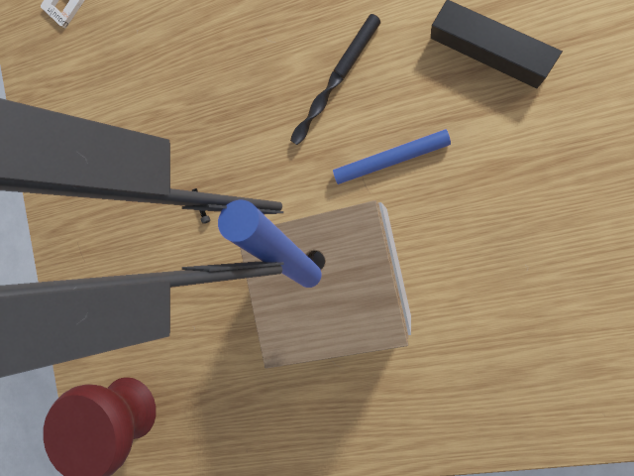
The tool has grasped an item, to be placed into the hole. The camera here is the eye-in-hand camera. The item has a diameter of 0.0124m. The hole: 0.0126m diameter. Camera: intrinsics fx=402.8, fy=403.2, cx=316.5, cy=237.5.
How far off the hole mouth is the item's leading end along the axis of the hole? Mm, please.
Can't tell exactly from nearly end-on: about 30 to 55 mm. A look from the side would settle it.

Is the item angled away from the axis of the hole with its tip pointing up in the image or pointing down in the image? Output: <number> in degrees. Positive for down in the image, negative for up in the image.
+15
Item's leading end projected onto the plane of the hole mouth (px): (324, 269)
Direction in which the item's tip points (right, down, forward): [0.20, 0.26, 0.94]
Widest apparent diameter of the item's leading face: 25 px
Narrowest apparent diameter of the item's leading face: 24 px
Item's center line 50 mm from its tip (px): (279, 252)

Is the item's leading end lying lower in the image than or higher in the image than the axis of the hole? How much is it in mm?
Lower, 5 mm
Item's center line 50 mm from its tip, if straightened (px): (276, 287)
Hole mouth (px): (314, 261)

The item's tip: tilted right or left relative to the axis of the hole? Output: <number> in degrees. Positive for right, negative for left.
-1

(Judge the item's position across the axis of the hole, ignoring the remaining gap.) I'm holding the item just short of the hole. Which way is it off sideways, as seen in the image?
Right.
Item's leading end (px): (309, 275)
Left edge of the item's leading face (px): (297, 274)
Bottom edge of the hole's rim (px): (314, 272)
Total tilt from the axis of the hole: 15 deg
